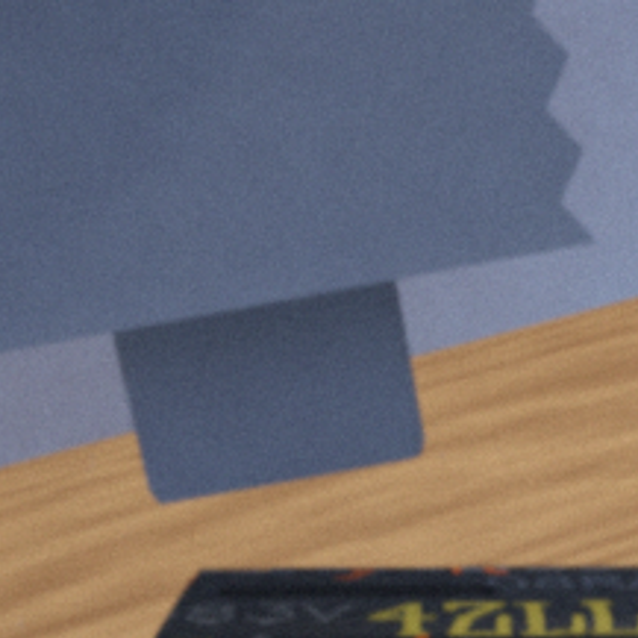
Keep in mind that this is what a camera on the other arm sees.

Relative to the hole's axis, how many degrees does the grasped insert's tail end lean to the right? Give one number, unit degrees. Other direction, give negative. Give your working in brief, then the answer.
Leading end at (290, 478)
30 mm back along its center line: (216, 127)
If it were straight, that would be at (278, 121)
The difference has a component of 62.2 px to the left
At about 12.01 px/mm, that's 62.2 / 12.01 = 5.2 mm
Its tail end leans asin(5.2 / 30) = 10° that way, so its leading end points to the right
So: -10

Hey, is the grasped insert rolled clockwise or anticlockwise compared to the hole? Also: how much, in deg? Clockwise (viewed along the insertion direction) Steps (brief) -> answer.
Across its leading end, its midline runs from (160, 502) to (420, 454)
Matched to the hole, that would run from (160, 502) to (420, 454)
So it's rolled about 0°
So: 0°

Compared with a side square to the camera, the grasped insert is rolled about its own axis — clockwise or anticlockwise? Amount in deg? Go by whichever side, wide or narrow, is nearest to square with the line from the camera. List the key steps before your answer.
Across its leading end, its midline runs from (160, 502) to (420, 454)
Square to the camera, that would run from (159, 504) to (419, 452)
So it's rolled about 6° clockwise
So: 6° clockwise

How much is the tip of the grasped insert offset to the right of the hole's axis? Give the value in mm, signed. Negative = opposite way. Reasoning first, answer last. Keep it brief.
Leading end at (290, 478), hole at (358, 591)
Gap along the axis ≈ 10.4 mm
Pushed straight in, it lands at (293, 592)
Its miss has a component of 64.9 px to the left
Scale that way ≈ 11.03 px/mm
Offset = 64.9 / 11.03 = 5.9 mm
So: -5.9
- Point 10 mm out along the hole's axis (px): (356, 481)
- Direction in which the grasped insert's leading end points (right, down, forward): [0.18, 0.94, 0.28]
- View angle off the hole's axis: 77°
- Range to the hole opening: 15.1 cm
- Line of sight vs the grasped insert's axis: 82°
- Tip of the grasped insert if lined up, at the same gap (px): (356, 477)
